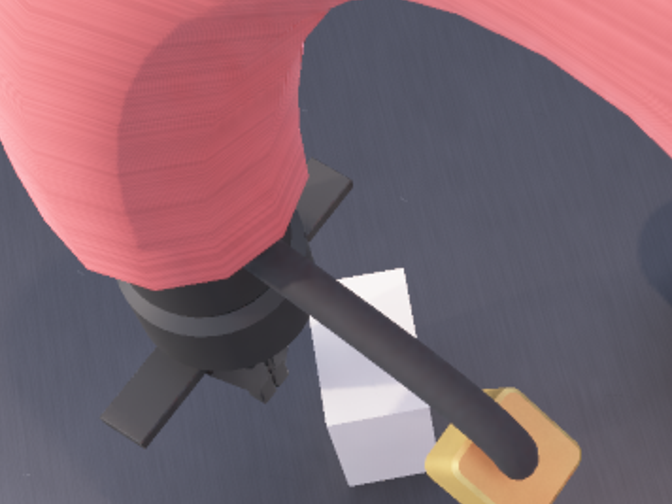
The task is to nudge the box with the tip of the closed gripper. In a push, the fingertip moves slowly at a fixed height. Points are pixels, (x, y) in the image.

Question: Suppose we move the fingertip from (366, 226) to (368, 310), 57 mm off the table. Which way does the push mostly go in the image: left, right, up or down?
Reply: down

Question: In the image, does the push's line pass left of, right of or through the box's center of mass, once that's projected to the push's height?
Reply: Through it

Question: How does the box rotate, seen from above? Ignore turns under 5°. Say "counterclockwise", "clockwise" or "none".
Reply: none
